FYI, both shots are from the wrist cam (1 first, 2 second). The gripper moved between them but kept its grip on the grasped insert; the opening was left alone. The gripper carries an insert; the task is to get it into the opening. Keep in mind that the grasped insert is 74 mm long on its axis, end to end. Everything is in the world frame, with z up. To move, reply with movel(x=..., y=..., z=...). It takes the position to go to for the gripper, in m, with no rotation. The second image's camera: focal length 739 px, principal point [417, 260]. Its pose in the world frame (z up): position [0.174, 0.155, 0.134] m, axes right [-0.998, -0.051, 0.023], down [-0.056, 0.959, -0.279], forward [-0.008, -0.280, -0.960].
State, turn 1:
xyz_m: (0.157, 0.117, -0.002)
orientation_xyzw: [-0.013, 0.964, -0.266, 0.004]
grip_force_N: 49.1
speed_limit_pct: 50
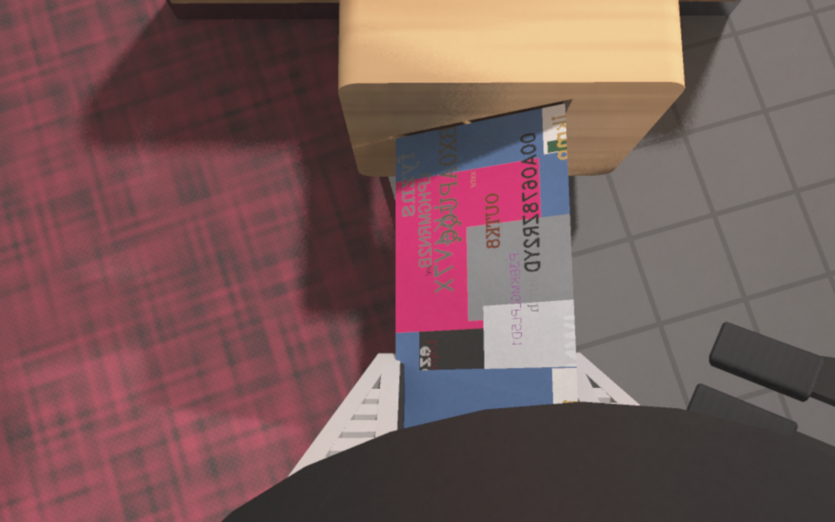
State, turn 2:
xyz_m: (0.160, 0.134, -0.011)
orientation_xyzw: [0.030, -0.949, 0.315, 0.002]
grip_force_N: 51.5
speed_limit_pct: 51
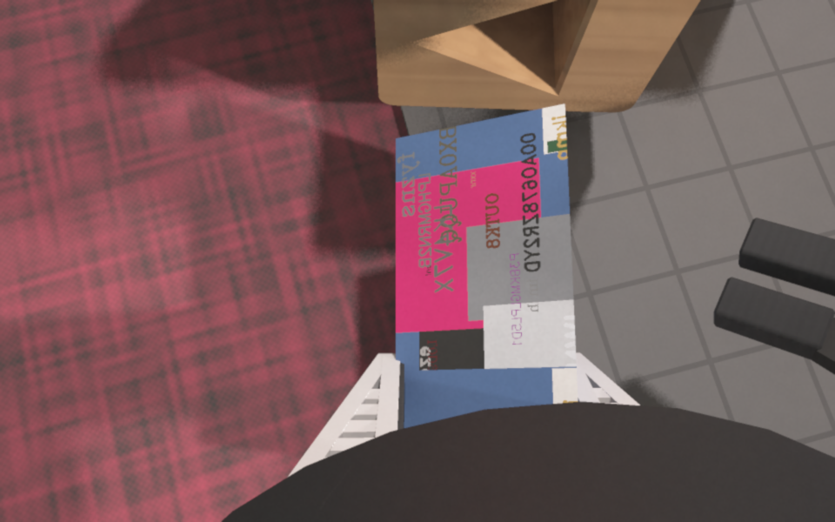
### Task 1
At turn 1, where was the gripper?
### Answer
(0.157, 0.117, -0.002)
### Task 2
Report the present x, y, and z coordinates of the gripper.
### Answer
(0.160, 0.134, -0.011)
